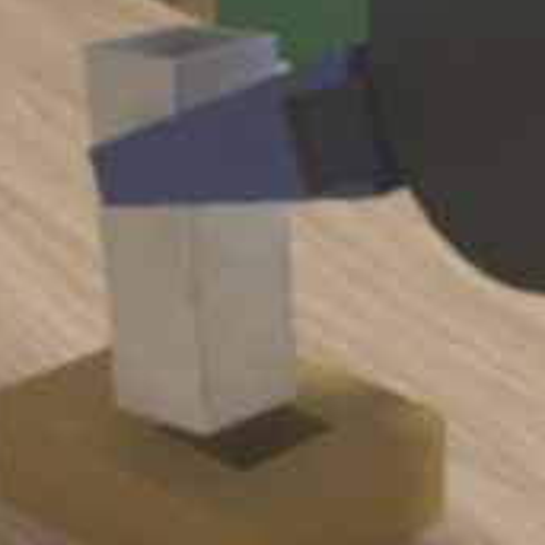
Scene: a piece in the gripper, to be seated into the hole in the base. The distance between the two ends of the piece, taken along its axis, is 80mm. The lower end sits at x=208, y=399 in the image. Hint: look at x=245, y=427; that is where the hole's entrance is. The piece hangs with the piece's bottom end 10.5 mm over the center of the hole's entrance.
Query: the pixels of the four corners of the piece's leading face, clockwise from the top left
x=112, y=404, x=211, y=366, x=303, y=393, x=205, y=434

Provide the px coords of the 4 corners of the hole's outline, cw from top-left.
x=150, y=429, x=246, y=386, x=339, y=426, x=244, y=472

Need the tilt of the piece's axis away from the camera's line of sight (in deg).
69°

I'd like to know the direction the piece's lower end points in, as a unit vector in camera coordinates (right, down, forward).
[0.03, 0.93, 0.37]

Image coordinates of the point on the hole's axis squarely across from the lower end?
x=244, y=386

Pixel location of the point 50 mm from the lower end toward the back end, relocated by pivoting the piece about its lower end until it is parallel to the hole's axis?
x=201, y=187

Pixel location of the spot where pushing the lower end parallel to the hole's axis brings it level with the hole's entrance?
x=209, y=441

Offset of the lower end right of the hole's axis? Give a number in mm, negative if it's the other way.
-8.1

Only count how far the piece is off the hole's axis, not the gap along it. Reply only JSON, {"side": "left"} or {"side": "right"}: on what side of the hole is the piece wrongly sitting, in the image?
{"side": "left"}

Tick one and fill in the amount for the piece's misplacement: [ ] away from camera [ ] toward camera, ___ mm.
Toward camera, 6.2 mm

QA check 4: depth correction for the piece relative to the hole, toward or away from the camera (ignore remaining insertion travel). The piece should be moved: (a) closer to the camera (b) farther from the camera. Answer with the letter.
b

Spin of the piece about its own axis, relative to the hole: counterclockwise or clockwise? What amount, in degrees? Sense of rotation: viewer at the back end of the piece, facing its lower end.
0°

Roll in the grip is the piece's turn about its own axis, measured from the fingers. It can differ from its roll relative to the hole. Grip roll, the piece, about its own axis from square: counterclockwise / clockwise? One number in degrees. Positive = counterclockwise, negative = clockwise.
0

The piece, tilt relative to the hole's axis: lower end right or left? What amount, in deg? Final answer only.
right, 3°

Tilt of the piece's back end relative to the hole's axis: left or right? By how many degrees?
left, 3°

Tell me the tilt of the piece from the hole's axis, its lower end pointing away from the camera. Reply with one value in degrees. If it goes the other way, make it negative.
-5
